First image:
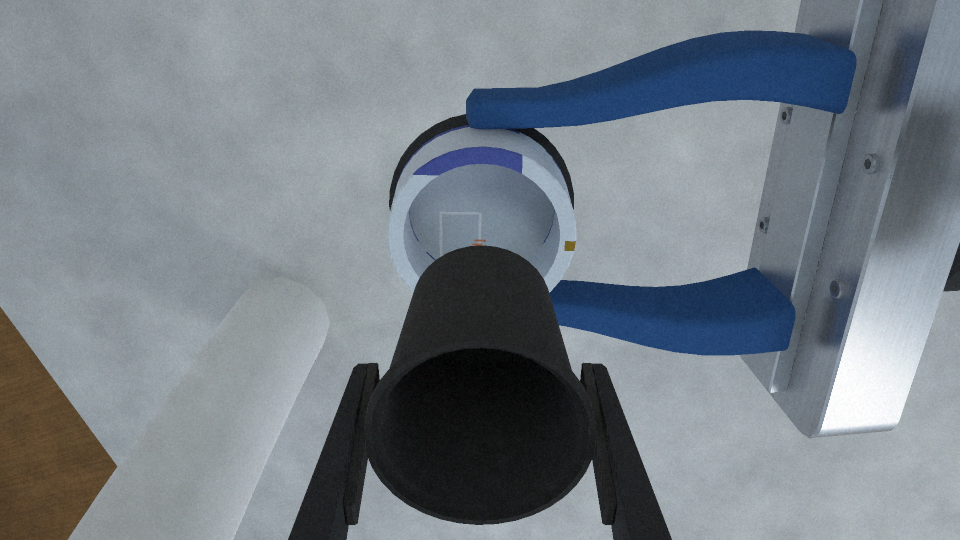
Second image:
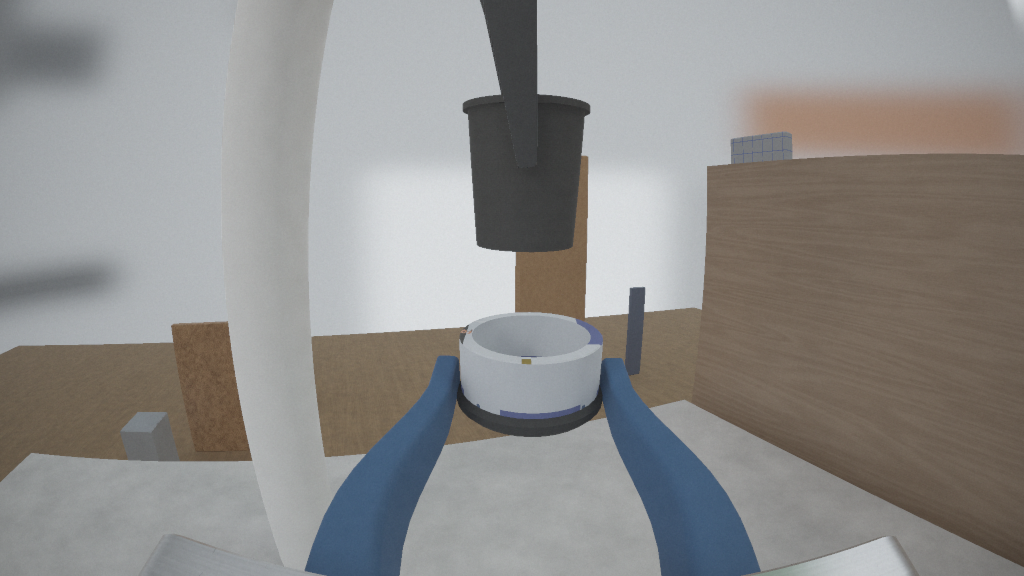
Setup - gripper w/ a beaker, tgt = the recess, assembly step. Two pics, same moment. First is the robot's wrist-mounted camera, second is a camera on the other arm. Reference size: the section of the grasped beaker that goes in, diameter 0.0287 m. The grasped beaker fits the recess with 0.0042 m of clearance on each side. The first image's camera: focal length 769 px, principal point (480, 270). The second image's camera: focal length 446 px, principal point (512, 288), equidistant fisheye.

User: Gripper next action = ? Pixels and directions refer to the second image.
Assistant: It's lined up and straight, so guide it straight in.
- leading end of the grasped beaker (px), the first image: (481, 307)
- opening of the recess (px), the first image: (481, 238)
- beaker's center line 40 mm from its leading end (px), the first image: (479, 434)
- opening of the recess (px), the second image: (531, 333)
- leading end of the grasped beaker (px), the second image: (524, 244)
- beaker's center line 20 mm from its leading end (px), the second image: (525, 176)
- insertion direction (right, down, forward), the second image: [-0.01, 0.97, 0.25]
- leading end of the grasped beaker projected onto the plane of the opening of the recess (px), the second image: (523, 333)
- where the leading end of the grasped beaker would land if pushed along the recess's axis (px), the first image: (481, 247)

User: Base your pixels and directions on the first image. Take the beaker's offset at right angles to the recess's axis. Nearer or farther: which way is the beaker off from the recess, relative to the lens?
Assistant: Farther

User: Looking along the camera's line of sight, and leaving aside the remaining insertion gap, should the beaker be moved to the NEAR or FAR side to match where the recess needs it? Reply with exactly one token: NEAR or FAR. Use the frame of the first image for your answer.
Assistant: NEAR

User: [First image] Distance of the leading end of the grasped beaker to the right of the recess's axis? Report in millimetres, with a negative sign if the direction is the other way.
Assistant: -0.1
